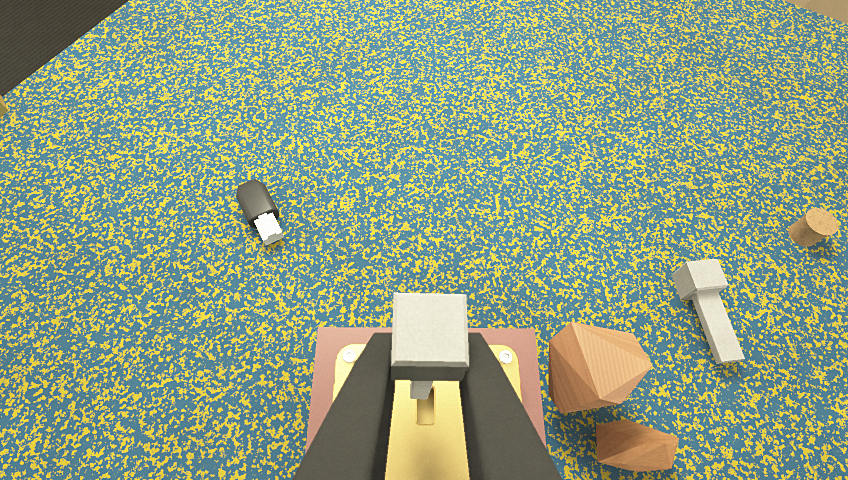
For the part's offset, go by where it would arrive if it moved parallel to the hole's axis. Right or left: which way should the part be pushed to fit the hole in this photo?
It should be pushed to the right.
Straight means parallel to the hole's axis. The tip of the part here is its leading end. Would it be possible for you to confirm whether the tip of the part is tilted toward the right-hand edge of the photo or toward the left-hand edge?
It is tilted toward the left-hand edge.
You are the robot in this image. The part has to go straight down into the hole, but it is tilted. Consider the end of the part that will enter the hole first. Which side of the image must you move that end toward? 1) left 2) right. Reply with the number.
2
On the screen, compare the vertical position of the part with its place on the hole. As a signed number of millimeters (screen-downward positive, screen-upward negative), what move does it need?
+3 mm
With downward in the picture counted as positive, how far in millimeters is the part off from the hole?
-3 mm
